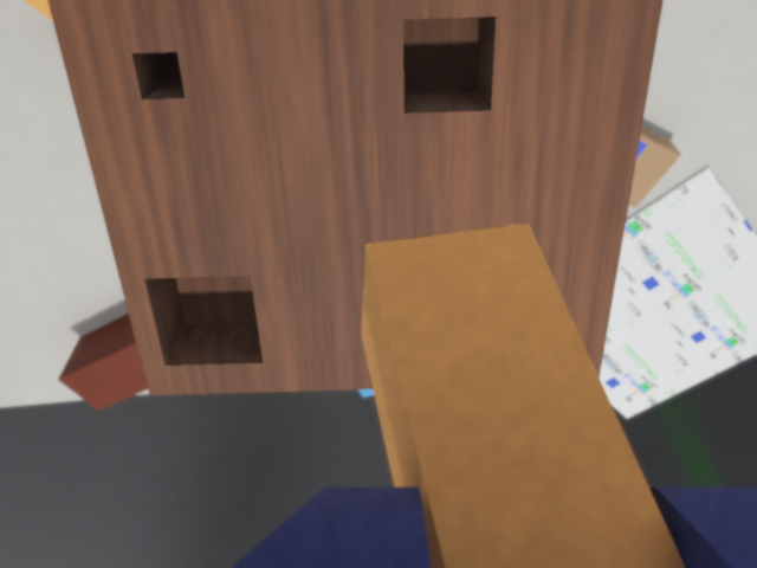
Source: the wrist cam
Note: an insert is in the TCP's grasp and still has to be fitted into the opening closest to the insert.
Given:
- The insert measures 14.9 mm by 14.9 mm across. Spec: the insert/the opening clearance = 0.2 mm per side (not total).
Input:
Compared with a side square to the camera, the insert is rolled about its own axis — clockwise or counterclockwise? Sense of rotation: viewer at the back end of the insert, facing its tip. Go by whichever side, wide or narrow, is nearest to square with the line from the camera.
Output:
clockwise
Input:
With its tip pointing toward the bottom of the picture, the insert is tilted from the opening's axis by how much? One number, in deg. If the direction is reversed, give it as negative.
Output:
-26
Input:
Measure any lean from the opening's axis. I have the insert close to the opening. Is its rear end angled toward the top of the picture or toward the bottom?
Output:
Bottom
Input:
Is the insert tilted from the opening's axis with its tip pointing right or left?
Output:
left
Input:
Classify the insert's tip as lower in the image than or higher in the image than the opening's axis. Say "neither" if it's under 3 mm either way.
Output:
lower
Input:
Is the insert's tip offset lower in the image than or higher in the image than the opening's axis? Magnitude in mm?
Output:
10 mm lower
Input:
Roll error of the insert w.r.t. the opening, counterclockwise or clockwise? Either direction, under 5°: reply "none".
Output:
none
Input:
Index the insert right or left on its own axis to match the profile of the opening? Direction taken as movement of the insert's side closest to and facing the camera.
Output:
left
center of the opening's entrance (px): (448, 66)
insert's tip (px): (435, 275)
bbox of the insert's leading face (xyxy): [369, 224, 512, 320]
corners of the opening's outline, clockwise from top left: (403, 19), (496, 16), (491, 110), (404, 113)
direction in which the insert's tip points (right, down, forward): [-0.20, -0.80, 0.57]
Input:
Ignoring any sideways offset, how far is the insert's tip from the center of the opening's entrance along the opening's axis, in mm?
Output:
Can't tell exactly from nearly end-on: about 50 to 62 mm. A side view would help.
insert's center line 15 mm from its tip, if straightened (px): (452, 365)
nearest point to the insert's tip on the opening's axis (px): (512, 172)
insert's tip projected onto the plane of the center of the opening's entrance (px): (409, 127)
